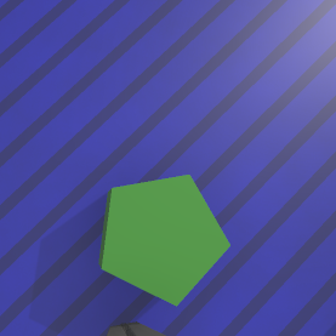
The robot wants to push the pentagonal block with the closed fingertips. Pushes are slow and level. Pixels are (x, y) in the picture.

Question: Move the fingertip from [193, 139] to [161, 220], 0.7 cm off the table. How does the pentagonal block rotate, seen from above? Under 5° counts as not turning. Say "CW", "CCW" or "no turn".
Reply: no turn
